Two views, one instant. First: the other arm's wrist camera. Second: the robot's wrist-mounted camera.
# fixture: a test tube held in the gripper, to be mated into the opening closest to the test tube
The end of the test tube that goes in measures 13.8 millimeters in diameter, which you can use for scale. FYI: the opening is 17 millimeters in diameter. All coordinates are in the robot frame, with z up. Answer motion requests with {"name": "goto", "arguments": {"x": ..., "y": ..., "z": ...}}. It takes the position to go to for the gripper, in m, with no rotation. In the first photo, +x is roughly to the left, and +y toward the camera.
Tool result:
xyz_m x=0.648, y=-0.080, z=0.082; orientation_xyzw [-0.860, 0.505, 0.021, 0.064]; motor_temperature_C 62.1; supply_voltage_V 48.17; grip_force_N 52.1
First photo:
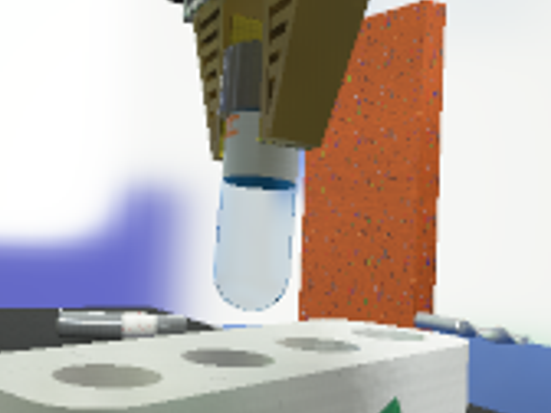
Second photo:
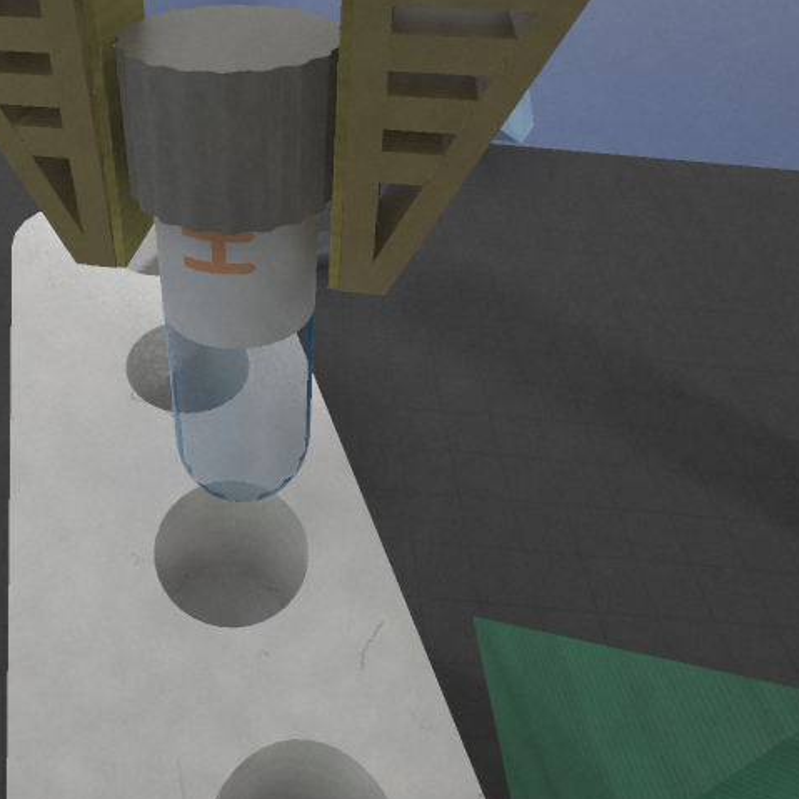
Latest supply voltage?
48.17 V

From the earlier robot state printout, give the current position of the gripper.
x=0.648, y=-0.080, z=0.082

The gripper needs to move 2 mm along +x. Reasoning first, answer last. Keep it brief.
Now at x=0.648, y=-0.080, z=0.082
Move by x=0.002, y=0.000, z=0.000
x: 0.648 + 0.002 = 0.650
y: -0.080 + 0.000 = -0.080
z: 0.082 + 0.000 = 0.082
So: {"name": "goto", "arguments": {"x": 0.650, "y": -0.080, "z": 0.082}}
